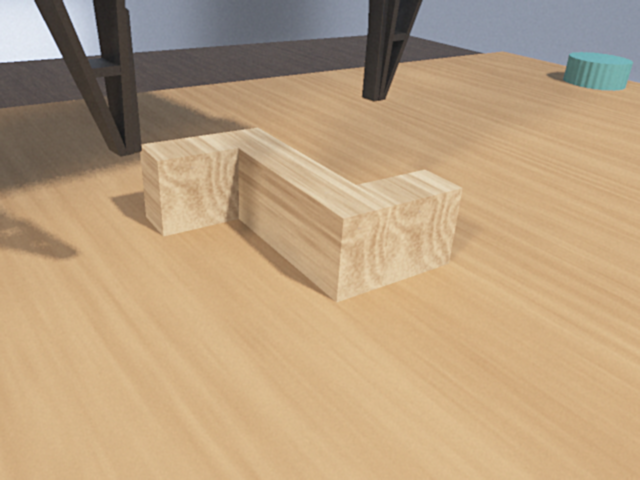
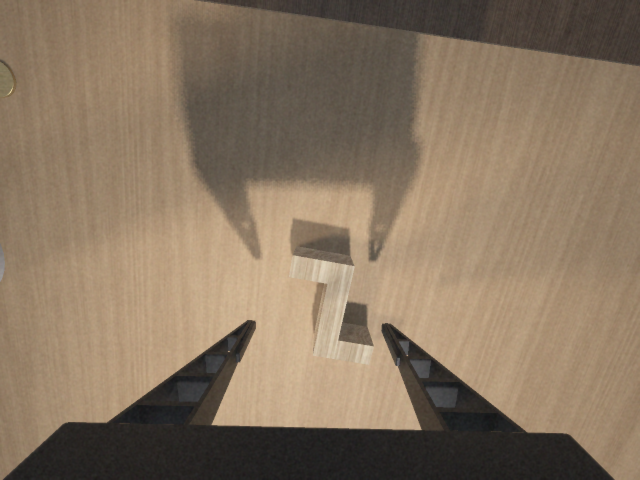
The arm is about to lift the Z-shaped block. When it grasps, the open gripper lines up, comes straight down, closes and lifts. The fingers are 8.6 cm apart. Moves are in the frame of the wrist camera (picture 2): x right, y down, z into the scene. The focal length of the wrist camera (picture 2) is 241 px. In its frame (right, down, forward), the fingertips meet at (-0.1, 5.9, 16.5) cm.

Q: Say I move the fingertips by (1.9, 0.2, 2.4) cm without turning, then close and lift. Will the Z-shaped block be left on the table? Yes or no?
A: No

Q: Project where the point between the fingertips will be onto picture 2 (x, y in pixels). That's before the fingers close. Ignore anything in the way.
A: (343, 317)

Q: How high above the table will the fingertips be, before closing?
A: 2.0 cm
